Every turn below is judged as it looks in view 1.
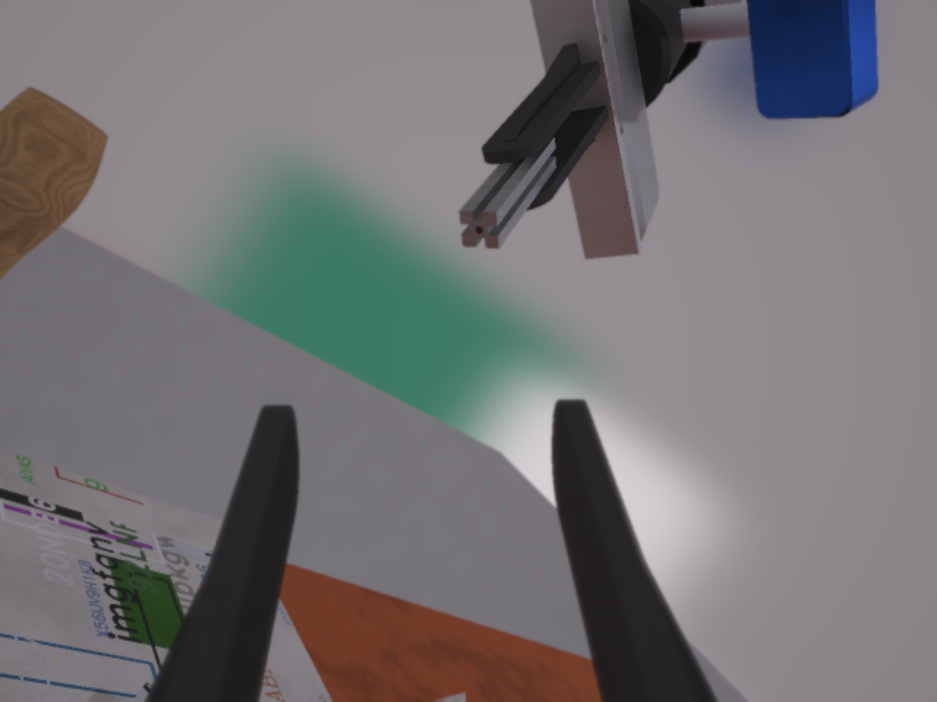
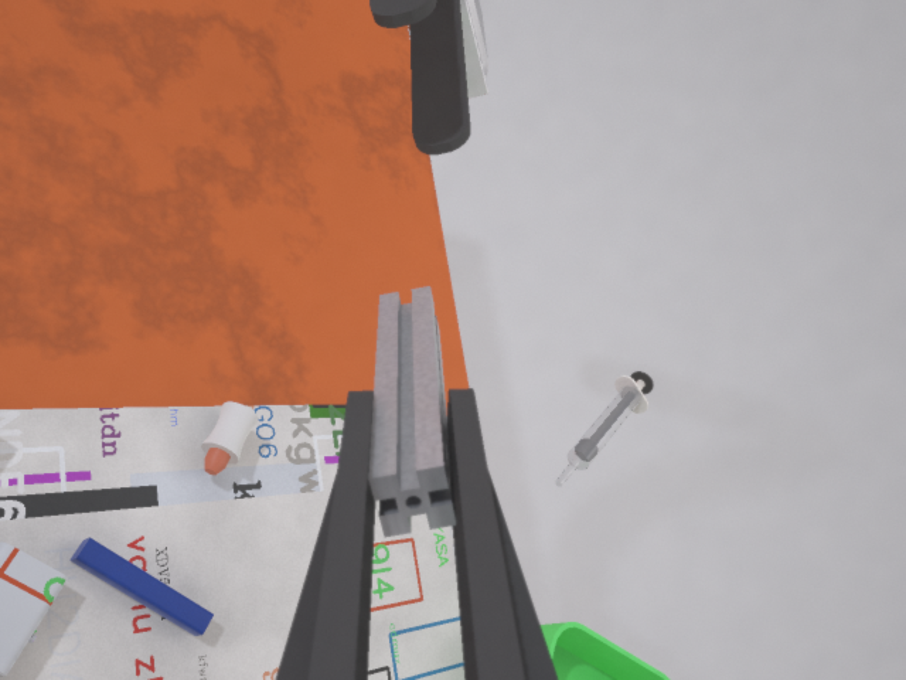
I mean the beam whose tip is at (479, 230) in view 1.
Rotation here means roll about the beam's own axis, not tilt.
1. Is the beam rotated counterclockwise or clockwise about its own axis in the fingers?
Clockwise
